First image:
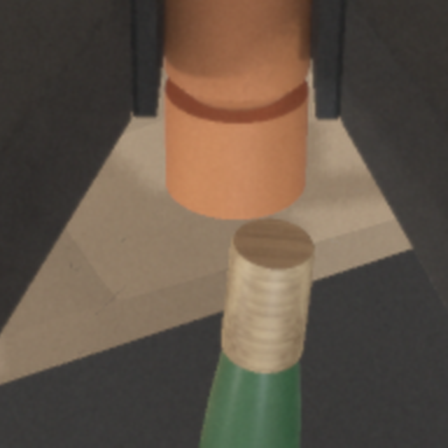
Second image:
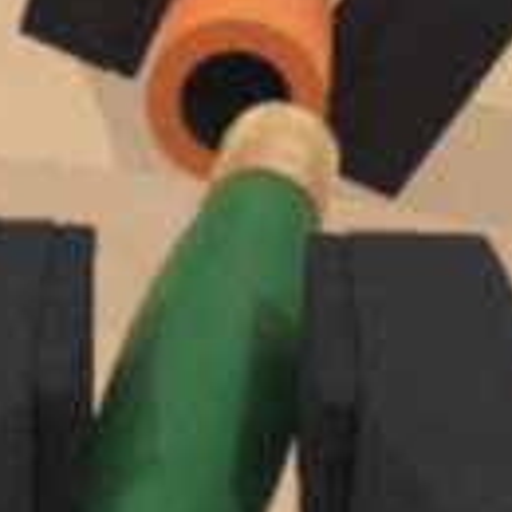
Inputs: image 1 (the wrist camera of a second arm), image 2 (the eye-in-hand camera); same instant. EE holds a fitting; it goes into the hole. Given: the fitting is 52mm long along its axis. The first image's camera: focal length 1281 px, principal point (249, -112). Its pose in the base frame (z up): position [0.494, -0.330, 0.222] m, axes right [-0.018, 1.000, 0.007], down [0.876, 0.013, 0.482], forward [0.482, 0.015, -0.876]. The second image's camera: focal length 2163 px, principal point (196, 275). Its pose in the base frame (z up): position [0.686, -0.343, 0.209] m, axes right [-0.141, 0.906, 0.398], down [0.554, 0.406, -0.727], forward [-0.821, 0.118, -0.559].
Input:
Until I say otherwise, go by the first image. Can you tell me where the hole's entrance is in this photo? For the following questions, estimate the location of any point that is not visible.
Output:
(235, 178)
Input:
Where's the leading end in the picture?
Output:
(273, 243)
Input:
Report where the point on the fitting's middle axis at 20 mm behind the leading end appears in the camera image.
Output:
(252, 427)
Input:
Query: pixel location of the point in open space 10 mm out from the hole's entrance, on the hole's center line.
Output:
(233, 279)
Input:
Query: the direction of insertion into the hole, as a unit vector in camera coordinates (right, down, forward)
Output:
[0.02, -0.94, -0.34]
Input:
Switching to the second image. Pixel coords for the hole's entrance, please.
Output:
(235, 104)
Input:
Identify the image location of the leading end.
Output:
(280, 155)
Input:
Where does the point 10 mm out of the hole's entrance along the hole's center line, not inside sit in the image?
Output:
(225, 164)
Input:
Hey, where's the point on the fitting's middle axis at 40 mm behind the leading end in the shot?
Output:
(175, 490)
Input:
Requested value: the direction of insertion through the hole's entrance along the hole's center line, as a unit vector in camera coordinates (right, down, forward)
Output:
[0.08, -0.43, 0.90]
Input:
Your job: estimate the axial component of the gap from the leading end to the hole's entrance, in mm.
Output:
6.0 mm
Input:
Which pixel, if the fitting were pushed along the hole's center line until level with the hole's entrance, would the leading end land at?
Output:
(284, 119)
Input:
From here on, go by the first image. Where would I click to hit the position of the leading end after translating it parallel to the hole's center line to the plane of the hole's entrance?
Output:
(275, 181)
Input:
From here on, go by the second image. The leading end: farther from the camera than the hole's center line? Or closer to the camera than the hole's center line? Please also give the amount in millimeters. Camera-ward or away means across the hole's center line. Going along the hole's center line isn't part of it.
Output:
Farther, 0.6 mm
